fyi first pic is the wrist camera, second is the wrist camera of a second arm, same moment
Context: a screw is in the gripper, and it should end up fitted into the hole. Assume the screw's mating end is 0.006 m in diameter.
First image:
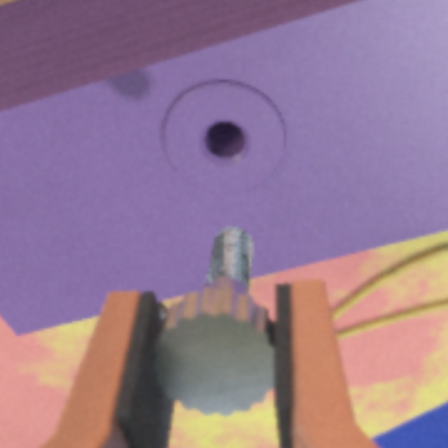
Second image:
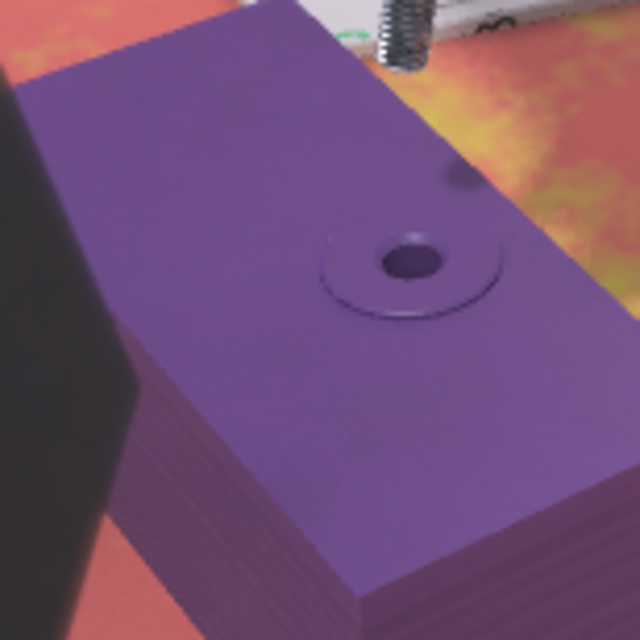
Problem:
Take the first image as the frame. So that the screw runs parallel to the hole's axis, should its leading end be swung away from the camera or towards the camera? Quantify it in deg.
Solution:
Towards, 14°
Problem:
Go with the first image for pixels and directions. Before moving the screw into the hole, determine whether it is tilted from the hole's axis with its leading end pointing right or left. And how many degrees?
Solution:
Right, 5°
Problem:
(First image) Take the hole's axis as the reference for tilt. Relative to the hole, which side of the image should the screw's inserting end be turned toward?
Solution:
Left
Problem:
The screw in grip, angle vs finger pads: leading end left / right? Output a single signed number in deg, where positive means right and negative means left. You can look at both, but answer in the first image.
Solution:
0
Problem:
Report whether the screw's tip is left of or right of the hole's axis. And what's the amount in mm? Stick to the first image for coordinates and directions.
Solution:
Right, 1 mm
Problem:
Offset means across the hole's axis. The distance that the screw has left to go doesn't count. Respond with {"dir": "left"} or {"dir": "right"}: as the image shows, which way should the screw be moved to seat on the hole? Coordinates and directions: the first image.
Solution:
{"dir": "left"}
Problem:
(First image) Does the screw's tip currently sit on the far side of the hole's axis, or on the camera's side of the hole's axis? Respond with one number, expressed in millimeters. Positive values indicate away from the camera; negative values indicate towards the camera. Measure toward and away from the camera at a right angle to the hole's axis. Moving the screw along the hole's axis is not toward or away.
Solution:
-1
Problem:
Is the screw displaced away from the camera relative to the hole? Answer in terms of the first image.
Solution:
No
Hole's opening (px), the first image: (224,143)
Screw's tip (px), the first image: (233,244)
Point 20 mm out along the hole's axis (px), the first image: (226,215)
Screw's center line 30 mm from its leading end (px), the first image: (216,361)
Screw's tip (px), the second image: (400,62)
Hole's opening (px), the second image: (411,255)
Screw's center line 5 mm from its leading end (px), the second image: (407,21)
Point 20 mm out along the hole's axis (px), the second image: (397,117)
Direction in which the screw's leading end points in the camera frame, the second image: [-0.24, 0.82, 0.52]
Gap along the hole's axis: 28 mm
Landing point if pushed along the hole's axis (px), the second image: (420,259)
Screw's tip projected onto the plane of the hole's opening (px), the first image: (230,139)
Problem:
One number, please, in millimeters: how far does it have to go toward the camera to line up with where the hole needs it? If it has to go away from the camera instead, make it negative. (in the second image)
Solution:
-1 mm
